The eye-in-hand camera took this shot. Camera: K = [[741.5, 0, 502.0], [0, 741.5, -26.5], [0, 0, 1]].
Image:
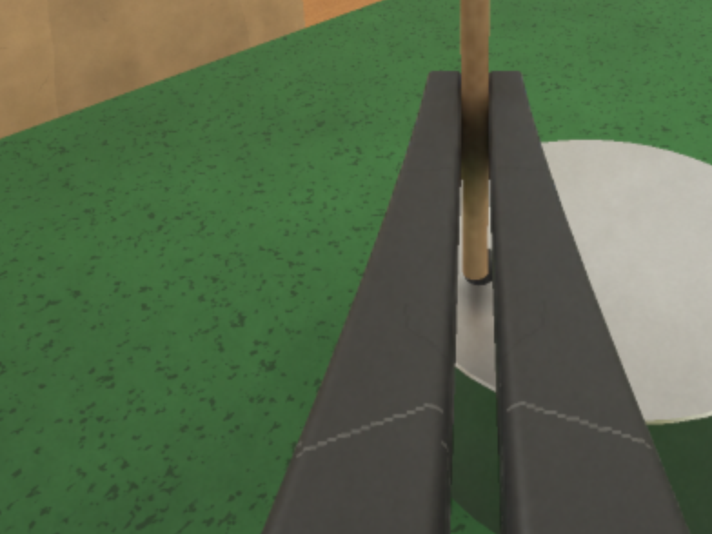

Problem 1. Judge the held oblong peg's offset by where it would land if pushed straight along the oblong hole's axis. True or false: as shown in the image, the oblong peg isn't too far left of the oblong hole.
False

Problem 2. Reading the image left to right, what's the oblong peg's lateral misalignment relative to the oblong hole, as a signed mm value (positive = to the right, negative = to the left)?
-1 mm

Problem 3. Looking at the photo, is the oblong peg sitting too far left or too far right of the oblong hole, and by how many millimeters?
Too far left, 1 mm

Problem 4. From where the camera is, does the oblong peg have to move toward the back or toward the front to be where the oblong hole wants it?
back

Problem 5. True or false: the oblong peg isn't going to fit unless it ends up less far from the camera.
False

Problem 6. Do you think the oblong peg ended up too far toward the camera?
Yes
